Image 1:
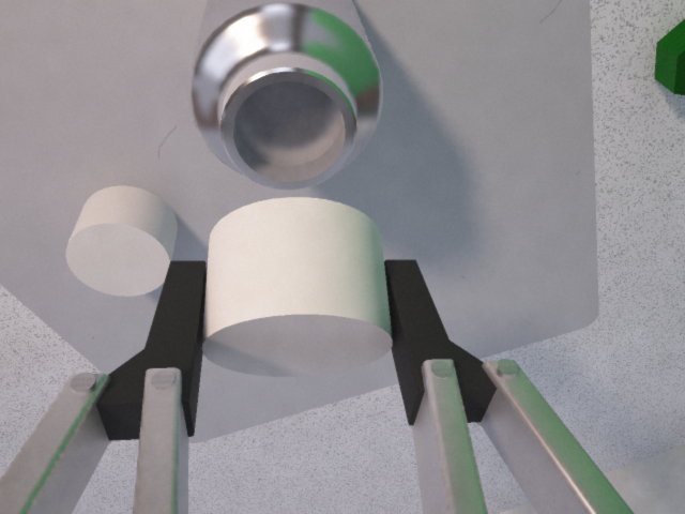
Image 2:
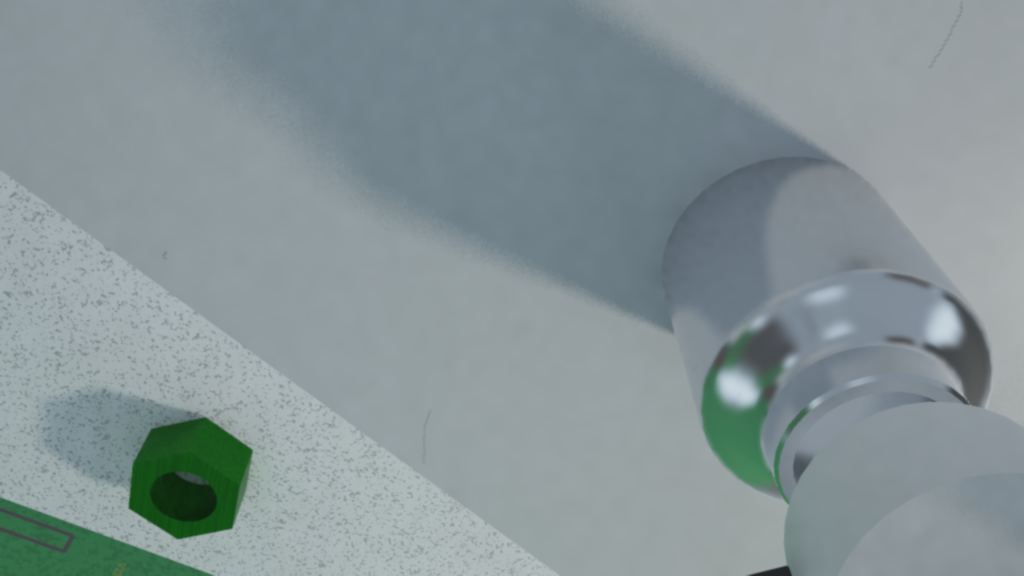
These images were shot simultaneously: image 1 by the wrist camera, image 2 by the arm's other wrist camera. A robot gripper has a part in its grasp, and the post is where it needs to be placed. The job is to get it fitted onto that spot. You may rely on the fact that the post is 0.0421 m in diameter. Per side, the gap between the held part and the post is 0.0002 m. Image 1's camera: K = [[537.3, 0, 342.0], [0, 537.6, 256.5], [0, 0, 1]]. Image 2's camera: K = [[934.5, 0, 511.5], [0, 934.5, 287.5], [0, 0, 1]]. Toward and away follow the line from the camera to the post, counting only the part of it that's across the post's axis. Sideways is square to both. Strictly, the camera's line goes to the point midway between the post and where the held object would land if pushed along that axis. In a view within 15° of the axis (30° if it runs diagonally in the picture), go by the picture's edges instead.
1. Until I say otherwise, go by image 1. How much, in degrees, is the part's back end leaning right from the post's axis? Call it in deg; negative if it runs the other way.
-3

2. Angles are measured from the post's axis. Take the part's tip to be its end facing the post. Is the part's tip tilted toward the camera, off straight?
Yes.

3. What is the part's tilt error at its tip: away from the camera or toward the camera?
The tip is off by 20° toward the camera.

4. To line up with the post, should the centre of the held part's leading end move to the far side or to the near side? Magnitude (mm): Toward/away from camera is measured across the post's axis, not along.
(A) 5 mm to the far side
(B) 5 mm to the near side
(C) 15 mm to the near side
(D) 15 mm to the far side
C
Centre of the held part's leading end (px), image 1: [296, 245]
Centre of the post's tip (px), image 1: [289, 135]
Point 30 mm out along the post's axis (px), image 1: [294, 190]
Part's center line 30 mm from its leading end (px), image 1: [298, 348]
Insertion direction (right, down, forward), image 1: [-0.11, -0.66, 0.74]
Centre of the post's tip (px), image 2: [877, 459]
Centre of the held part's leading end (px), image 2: [929, 537]
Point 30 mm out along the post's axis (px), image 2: [934, 570]
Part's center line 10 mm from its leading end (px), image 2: [950, 566]
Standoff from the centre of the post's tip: 35 mm
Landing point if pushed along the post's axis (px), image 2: [860, 407]
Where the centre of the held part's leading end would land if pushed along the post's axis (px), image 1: [291, 175]

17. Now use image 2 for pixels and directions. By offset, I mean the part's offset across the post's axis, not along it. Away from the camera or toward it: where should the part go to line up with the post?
Away from it

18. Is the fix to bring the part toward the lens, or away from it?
Away from the lens, 15 mm.
